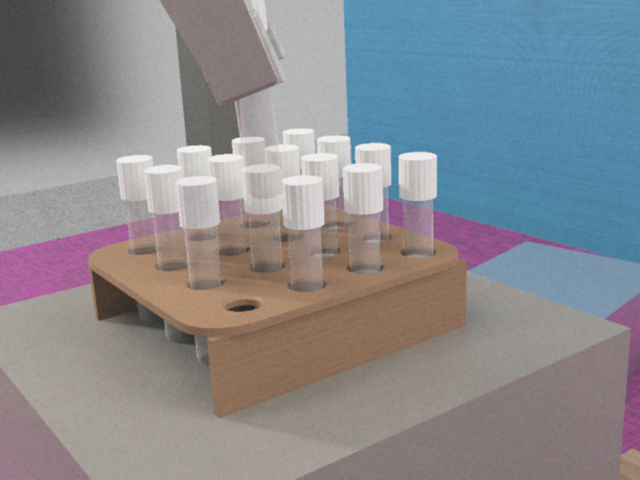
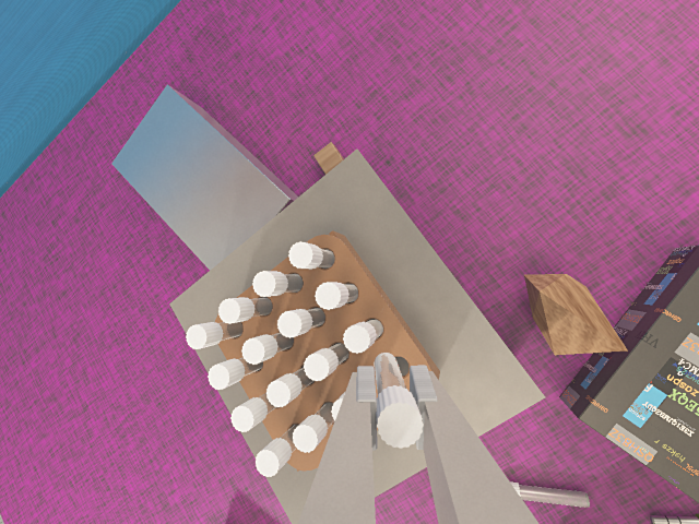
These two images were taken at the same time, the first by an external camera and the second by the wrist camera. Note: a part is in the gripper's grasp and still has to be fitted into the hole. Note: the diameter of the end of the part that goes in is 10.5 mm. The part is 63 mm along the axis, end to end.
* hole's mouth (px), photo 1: [242, 303]
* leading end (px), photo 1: [266, 191]
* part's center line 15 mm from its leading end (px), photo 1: [260, 146]
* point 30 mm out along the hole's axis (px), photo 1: [235, 211]
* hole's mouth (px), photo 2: [398, 367]
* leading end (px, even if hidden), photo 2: [385, 363]
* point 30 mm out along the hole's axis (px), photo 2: [388, 381]
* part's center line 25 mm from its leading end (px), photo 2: [389, 381]
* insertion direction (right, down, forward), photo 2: [0.28, 0.05, 0.96]
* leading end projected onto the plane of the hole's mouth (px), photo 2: [397, 349]
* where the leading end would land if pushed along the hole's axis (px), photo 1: [273, 301]
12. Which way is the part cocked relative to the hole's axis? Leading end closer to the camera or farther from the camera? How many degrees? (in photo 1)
14° farther
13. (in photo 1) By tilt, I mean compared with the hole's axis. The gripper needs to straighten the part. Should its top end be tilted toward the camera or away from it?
away
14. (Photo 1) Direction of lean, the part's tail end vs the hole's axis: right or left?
left
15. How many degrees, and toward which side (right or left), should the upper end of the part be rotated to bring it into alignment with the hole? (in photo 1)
4° to the right
